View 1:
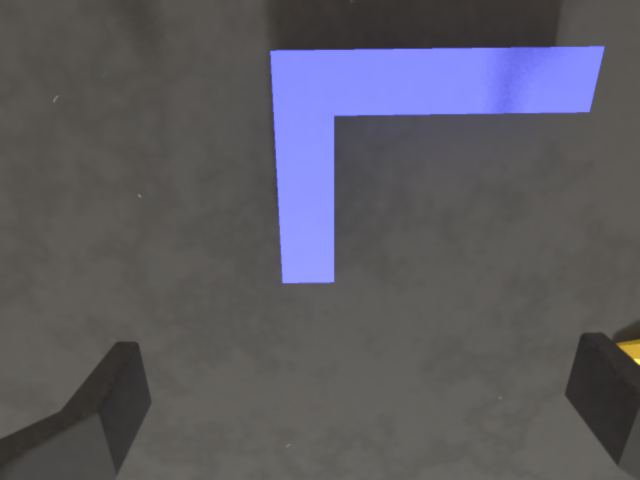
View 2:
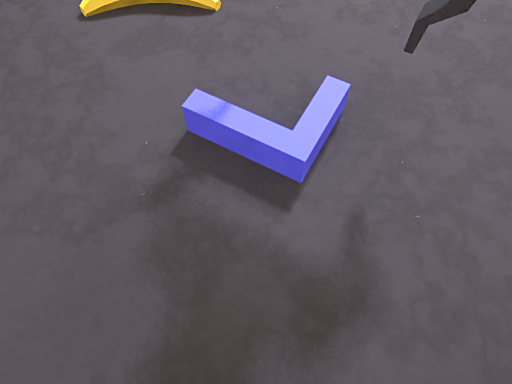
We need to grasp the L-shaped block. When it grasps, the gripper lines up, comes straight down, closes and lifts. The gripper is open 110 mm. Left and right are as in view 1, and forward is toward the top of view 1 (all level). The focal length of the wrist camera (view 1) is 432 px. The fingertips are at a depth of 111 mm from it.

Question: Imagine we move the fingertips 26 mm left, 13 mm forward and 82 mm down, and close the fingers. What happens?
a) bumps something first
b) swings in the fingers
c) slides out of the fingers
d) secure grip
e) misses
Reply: d

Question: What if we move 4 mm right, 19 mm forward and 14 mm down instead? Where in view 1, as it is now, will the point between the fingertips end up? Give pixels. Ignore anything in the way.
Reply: [372, 278]

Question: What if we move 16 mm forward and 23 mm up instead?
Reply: [373, 384]

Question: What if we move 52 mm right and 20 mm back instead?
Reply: [545, 426]

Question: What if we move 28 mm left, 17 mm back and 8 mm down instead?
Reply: [257, 399]

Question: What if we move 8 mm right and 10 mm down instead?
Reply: [384, 346]

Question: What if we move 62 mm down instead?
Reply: [344, 262]

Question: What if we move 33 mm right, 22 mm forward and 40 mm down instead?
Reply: [450, 230]

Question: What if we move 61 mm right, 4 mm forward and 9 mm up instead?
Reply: [622, 380]
